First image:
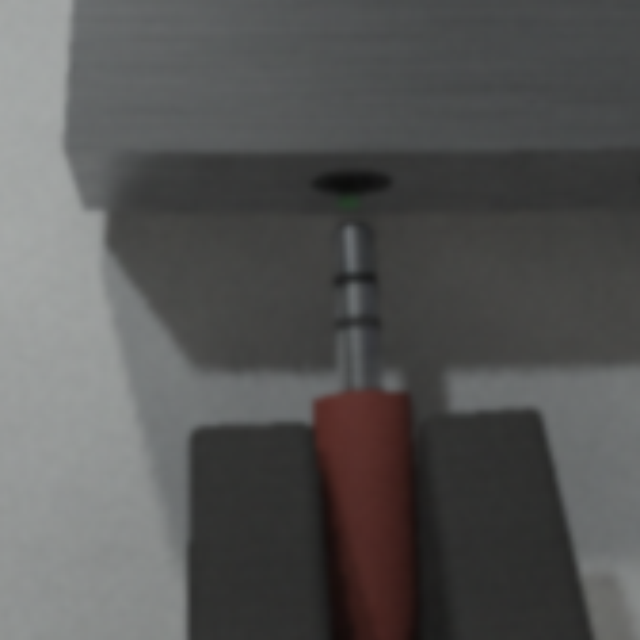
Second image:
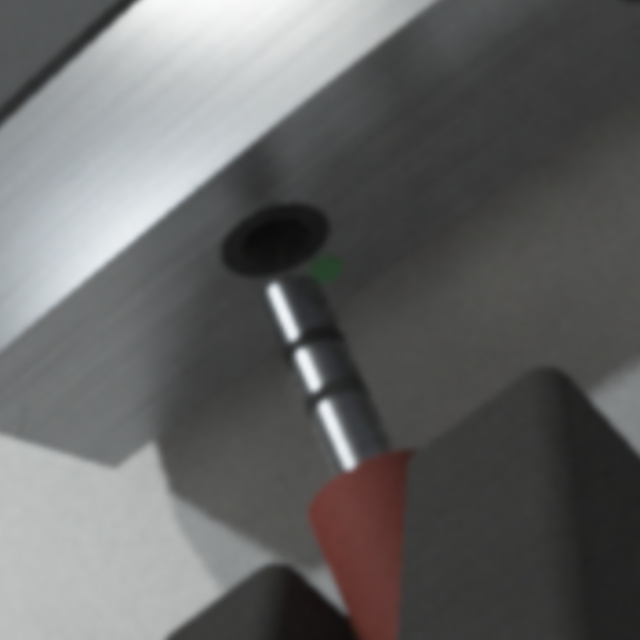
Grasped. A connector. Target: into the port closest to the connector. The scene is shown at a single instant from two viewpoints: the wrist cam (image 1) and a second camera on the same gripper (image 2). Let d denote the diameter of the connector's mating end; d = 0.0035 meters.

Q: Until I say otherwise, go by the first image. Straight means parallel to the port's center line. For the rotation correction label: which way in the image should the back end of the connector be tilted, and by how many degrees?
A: Left, 3°
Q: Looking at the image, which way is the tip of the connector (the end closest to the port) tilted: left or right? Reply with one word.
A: left
